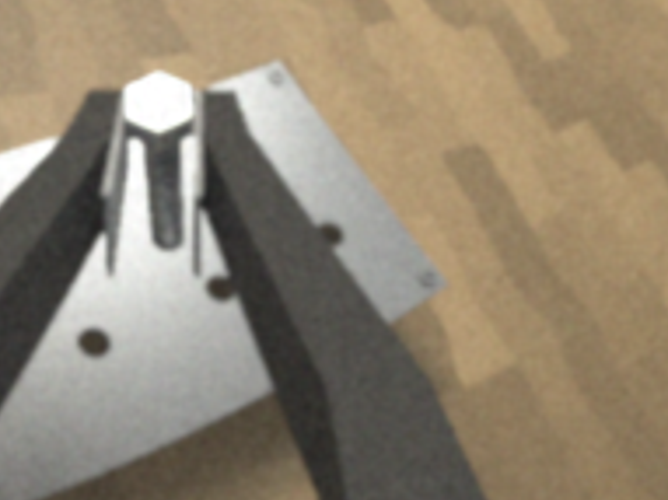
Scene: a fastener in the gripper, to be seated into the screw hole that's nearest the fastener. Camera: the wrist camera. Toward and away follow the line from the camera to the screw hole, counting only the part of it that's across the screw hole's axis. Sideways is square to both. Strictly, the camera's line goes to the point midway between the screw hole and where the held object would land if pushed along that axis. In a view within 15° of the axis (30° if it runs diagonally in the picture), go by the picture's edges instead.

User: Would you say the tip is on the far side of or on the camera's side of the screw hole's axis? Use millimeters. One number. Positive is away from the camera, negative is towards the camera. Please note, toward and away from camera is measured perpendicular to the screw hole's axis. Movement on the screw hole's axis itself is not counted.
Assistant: 7
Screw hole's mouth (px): (94, 342)
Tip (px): (168, 237)
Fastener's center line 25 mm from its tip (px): (164, 184)
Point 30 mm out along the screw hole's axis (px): (117, 305)
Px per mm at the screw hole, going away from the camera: 3.3
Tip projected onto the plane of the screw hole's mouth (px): (112, 327)
